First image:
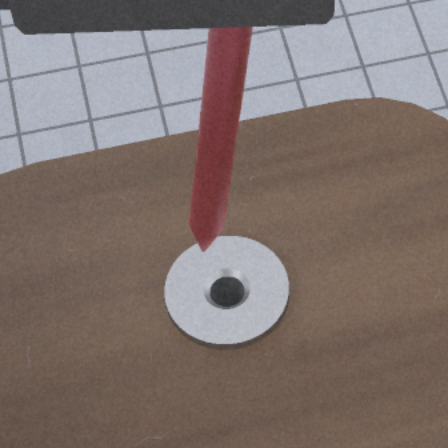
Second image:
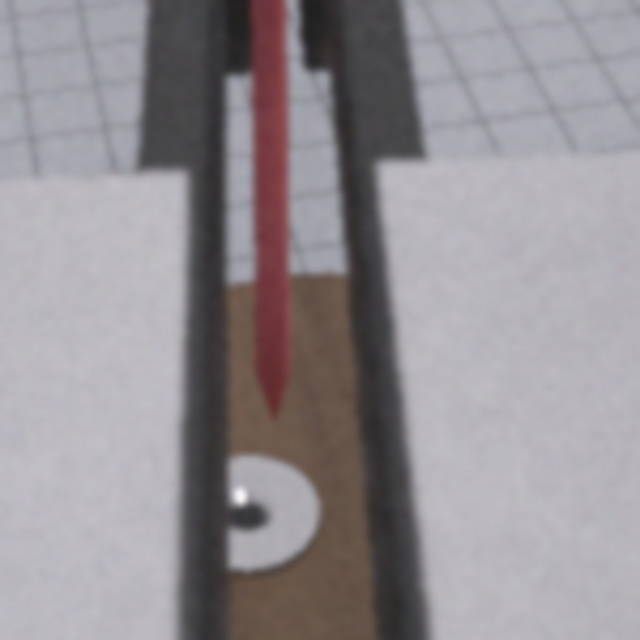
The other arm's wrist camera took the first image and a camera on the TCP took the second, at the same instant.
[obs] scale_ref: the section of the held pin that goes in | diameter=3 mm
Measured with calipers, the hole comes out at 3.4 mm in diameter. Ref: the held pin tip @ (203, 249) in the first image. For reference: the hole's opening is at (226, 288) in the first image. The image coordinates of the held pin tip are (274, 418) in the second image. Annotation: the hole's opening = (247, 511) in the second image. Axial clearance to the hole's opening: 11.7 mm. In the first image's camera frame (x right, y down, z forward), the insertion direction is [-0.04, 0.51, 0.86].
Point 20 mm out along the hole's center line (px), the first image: (212, 173)
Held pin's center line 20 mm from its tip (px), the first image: (219, 116)
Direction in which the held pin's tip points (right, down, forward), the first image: [-0.17, 0.51, 0.84]
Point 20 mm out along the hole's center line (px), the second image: (241, 328)
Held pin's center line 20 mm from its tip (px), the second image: (271, 202)
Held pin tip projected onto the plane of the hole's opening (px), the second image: (276, 523)
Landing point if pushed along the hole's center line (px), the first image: (212, 311)
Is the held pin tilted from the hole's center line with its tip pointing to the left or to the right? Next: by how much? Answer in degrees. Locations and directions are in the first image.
8° left
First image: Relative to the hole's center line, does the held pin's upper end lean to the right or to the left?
Right
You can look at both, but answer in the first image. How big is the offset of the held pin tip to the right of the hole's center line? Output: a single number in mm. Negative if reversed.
-1.6
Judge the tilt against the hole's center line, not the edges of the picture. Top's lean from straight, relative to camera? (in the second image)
8° away from the camera.
